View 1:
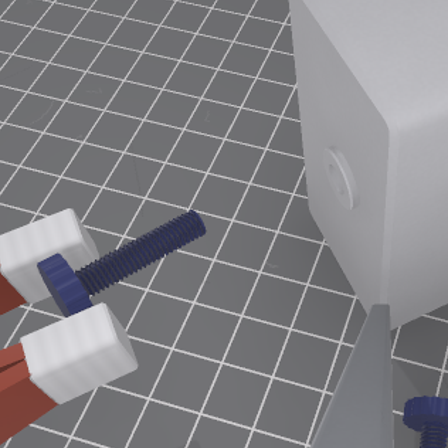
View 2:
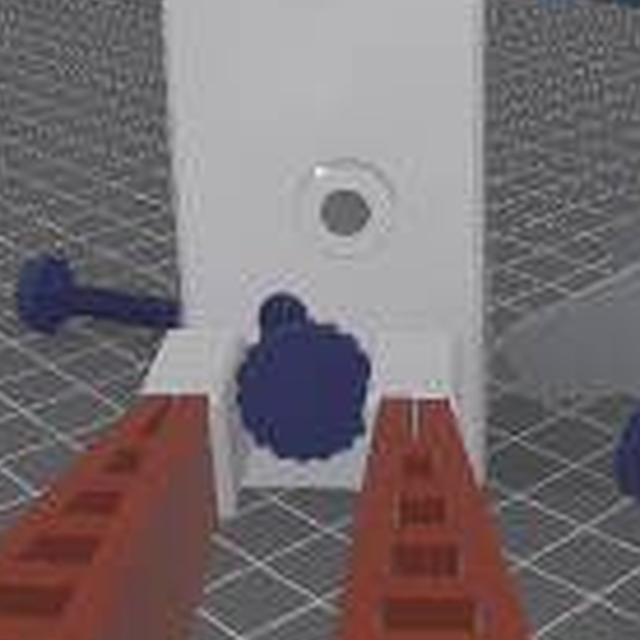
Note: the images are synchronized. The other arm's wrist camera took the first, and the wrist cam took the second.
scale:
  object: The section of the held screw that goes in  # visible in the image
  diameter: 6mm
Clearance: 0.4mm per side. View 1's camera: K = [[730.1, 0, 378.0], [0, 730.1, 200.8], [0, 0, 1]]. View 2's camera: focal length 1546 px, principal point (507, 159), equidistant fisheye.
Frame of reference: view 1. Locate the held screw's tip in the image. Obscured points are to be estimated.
(198, 221)
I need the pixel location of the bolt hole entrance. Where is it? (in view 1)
(336, 179)
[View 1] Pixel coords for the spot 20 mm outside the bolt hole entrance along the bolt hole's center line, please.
(245, 216)
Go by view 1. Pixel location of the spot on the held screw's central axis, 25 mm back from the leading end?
(80, 285)
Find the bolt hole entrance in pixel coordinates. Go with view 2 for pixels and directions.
(345, 212)
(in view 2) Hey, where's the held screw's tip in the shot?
(282, 316)
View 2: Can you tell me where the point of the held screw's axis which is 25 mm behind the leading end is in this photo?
(303, 382)
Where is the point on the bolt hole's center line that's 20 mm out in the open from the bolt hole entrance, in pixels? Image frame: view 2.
(329, 268)
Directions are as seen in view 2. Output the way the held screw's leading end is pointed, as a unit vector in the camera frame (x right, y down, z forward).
[-0.23, -0.18, 0.96]
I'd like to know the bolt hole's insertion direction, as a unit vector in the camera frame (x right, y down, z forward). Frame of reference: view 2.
[0.00, -0.31, 0.95]
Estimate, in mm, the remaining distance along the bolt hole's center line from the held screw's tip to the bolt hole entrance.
28.4 mm
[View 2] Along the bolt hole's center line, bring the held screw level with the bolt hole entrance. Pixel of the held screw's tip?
(310, 231)
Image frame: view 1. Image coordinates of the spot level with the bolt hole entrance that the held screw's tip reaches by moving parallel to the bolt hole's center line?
(326, 170)
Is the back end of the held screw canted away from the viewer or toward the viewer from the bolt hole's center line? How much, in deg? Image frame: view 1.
Toward, 13.4°
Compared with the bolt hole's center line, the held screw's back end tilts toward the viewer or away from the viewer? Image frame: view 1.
Toward
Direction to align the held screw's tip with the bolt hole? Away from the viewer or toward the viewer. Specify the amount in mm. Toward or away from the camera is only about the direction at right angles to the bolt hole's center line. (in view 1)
Toward, 5.0 mm
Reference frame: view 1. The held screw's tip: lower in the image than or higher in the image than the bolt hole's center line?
Higher
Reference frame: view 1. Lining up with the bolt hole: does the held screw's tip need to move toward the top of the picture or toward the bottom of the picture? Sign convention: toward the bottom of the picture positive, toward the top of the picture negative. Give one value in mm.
+2.4
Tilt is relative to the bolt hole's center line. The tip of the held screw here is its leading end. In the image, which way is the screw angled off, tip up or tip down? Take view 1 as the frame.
Tip up
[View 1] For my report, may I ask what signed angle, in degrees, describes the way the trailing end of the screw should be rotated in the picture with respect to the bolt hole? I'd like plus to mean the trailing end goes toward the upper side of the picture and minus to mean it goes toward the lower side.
+6.7°
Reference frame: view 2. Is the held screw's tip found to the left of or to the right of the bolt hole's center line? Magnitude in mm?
Left, 3.7 mm
